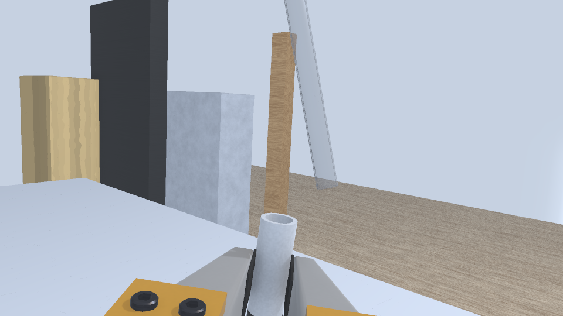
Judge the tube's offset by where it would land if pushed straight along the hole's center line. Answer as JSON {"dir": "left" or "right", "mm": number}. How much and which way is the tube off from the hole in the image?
{"dir": "right", "mm": 13.0}

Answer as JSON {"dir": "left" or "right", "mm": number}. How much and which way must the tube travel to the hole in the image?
{"dir": "left", "mm": 13.0}

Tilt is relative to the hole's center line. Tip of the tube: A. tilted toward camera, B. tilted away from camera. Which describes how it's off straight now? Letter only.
A

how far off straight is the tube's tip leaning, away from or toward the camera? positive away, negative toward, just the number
-5°

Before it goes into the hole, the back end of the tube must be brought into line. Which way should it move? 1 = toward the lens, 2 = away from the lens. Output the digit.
1

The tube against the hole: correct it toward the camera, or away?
away

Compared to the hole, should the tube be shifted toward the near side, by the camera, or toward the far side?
Toward the far side, 2.6 mm.

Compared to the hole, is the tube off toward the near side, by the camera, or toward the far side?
Toward the near side, 2.6 mm.

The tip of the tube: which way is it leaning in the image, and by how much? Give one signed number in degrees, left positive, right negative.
-19°

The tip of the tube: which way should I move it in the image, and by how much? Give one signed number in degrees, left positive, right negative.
19°

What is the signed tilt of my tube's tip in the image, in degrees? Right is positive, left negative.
19°
